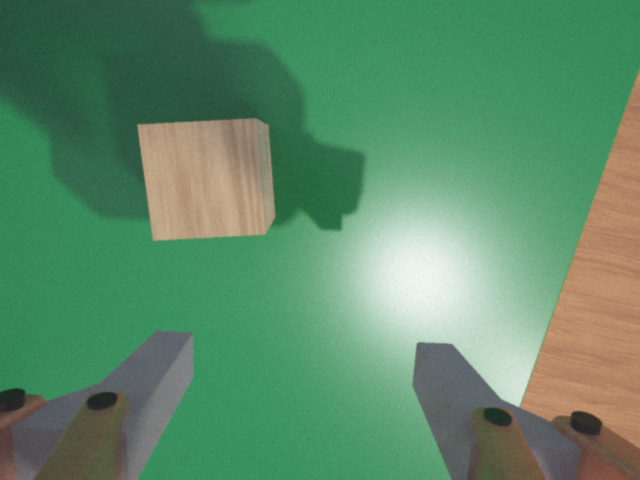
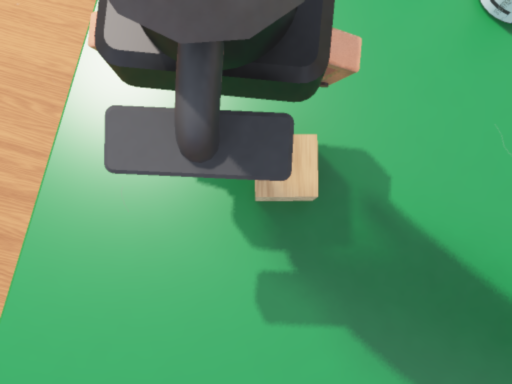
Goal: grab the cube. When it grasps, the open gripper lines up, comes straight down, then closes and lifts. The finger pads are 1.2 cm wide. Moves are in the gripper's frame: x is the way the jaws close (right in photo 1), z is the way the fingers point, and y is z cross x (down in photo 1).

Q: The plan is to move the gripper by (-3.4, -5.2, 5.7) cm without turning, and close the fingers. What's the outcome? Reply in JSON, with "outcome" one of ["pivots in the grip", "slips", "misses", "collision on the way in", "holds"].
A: {"outcome": "holds"}

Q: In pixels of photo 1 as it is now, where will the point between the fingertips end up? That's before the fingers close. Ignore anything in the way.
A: (217, 143)

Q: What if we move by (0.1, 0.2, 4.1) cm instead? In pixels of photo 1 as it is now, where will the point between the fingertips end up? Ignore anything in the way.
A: (309, 308)

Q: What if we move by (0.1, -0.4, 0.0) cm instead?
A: (310, 344)

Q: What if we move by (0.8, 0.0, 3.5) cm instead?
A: (330, 310)

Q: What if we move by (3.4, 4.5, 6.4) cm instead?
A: (384, 390)

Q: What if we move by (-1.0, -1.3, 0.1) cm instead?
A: (265, 307)

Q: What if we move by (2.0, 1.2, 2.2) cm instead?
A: (370, 364)

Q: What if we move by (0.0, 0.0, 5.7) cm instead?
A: (307, 288)

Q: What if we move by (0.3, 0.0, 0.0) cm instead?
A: (314, 360)
